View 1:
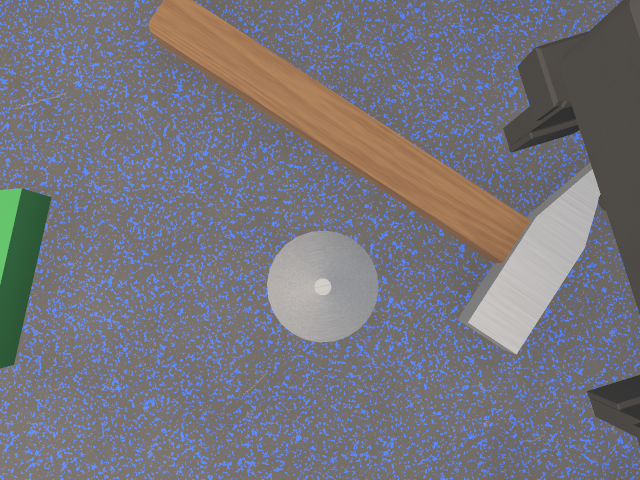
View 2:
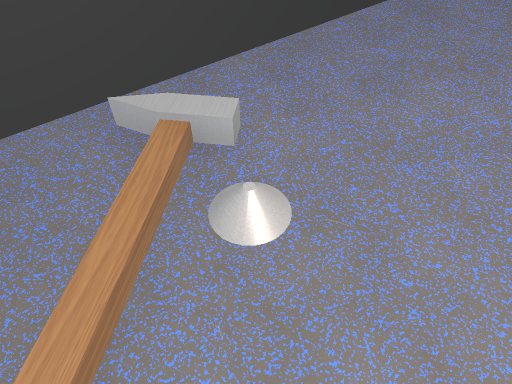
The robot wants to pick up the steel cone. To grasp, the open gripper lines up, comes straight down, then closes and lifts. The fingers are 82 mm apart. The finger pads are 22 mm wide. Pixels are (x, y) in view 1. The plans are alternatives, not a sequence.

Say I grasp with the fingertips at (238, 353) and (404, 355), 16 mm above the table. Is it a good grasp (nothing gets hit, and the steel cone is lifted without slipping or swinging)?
No.

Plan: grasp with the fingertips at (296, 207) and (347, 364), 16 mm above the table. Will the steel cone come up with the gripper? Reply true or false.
false

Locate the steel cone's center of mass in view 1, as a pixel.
(322, 286)
